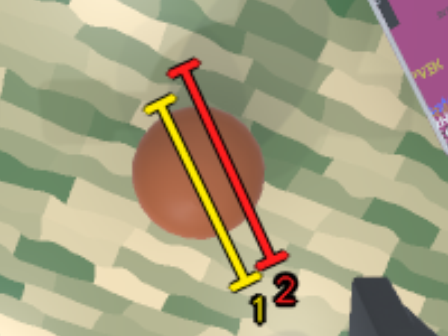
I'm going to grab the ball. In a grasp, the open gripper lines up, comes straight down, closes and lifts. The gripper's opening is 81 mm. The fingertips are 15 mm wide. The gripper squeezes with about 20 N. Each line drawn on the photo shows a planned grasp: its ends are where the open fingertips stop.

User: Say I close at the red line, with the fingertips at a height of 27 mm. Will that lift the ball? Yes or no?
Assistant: Yes
